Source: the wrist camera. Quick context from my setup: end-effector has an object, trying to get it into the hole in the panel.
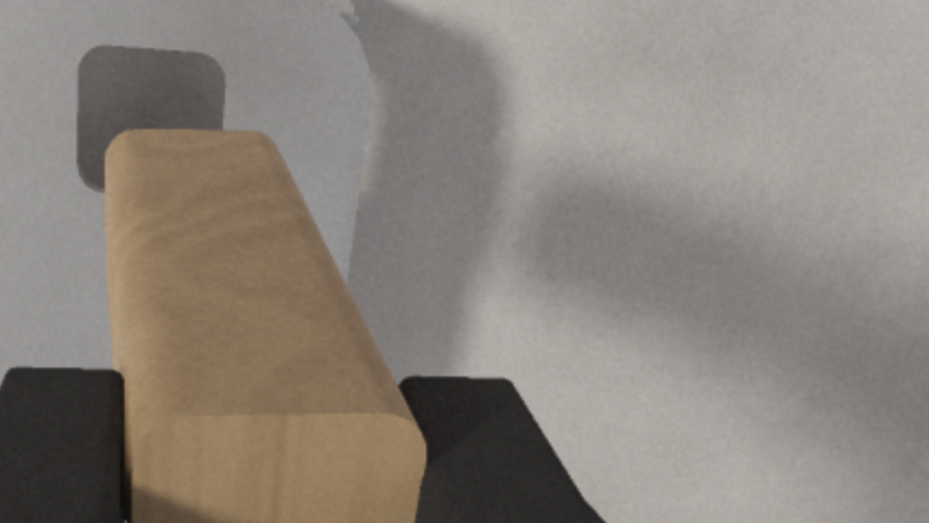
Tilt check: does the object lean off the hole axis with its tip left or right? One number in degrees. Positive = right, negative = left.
-8
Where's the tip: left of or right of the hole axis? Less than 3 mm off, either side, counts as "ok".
right
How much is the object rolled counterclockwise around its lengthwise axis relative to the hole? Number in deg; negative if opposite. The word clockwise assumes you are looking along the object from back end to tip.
1
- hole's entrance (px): (149, 125)
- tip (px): (191, 216)
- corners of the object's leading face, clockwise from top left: (104, 128), (283, 130), (270, 297), (106, 297)
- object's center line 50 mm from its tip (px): (241, 408)
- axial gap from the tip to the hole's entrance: 42 mm
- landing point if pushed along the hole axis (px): (206, 126)
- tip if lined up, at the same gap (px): (122, 215)
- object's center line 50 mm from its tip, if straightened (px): (161, 403)
